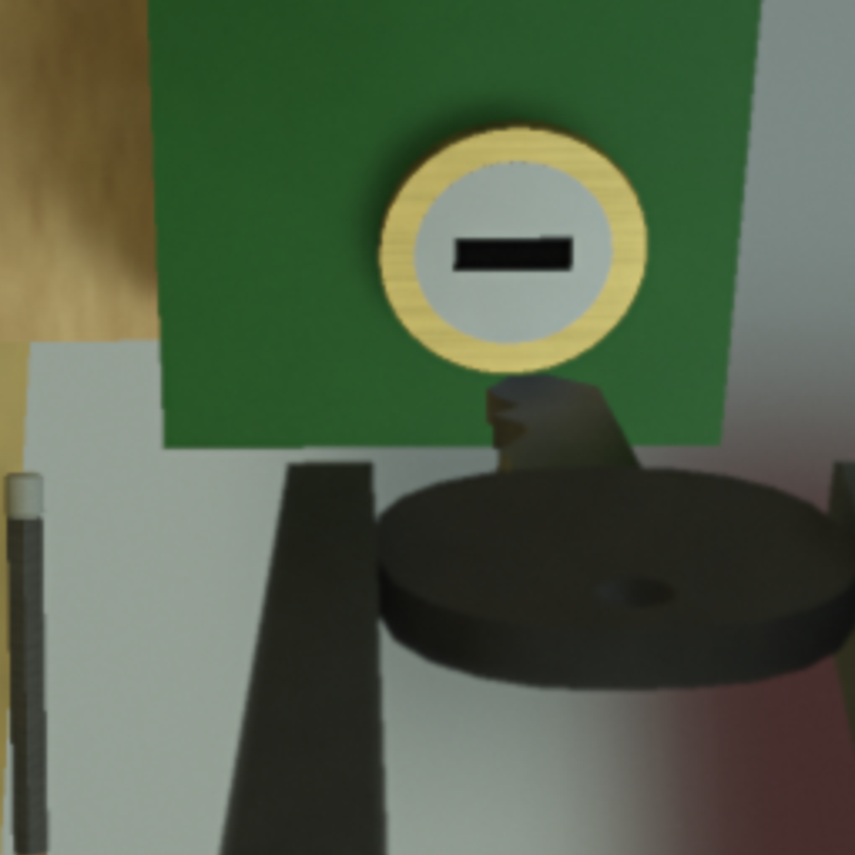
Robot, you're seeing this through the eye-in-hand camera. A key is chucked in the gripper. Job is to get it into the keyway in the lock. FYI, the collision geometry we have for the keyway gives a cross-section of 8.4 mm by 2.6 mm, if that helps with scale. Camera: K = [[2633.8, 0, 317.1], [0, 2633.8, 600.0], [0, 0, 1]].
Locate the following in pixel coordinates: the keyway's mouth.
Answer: x=513, y=254
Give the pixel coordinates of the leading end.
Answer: x=529, y=390
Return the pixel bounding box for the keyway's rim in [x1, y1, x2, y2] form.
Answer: [453, 236, 574, 271]
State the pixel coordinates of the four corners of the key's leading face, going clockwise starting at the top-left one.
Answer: x=510, y=375, x=547, y=374, x=547, y=406, x=510, y=407
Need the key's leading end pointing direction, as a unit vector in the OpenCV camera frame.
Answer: [-0.06, -0.36, 0.93]
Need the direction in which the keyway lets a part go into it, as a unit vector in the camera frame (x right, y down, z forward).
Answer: [-0.02, -0.53, 0.84]
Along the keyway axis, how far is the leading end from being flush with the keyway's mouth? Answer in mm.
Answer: 19 mm
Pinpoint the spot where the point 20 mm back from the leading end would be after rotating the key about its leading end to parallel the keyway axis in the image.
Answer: x=557, y=552
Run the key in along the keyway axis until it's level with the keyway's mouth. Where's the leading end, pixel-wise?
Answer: x=506, y=264
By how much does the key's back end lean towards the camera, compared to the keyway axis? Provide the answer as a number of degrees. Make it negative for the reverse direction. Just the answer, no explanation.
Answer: 10
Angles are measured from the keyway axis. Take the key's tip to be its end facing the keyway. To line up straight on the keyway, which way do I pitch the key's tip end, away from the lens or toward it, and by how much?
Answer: Toward the lens, 10°
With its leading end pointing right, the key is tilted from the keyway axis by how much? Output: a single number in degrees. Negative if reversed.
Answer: -5
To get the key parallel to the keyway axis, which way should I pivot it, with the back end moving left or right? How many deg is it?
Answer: 5° left
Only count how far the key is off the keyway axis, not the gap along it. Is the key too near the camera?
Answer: No
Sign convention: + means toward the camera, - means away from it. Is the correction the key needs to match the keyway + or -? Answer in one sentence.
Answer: The correction is +.
